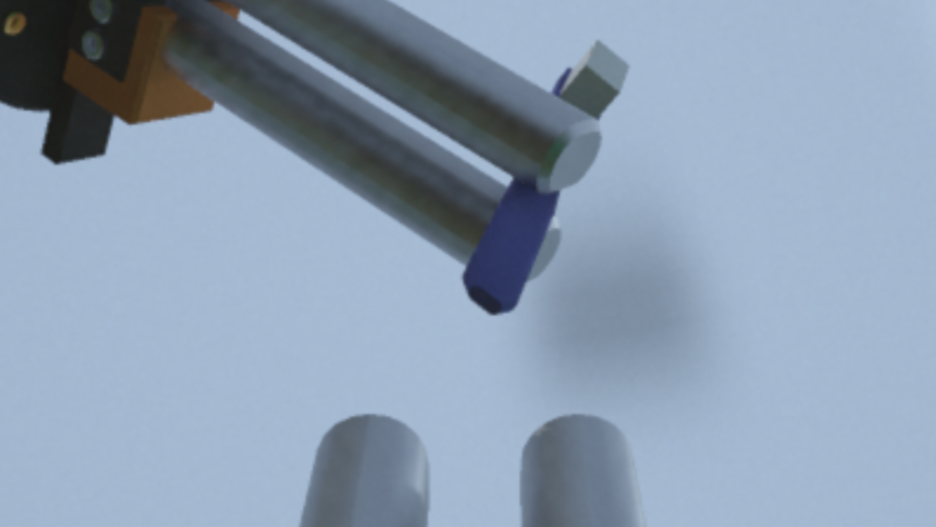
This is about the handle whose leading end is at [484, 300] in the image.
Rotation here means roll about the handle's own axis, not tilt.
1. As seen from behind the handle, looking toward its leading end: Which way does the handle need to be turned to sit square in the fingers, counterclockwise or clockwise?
clockwise
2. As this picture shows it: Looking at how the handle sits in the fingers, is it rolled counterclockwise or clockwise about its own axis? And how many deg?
clockwise, 17°
